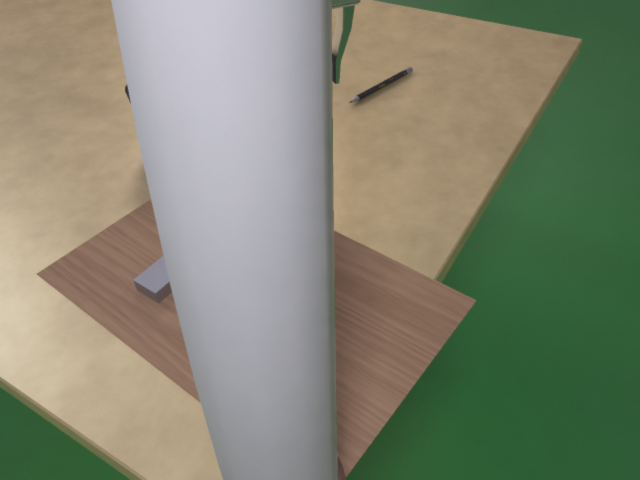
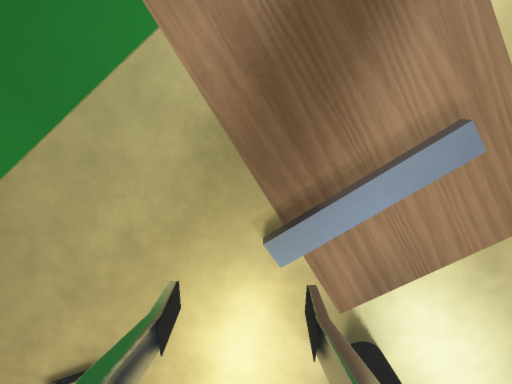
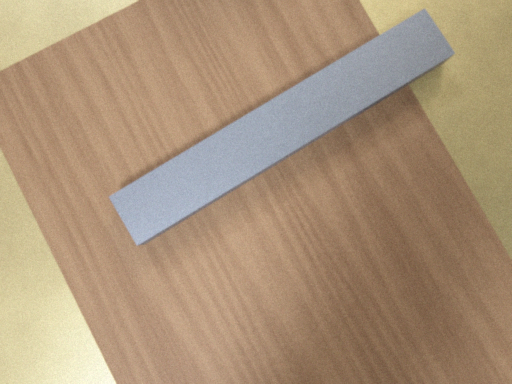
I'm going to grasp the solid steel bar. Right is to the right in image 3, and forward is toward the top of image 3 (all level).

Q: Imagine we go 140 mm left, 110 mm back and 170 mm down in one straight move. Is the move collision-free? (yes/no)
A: no
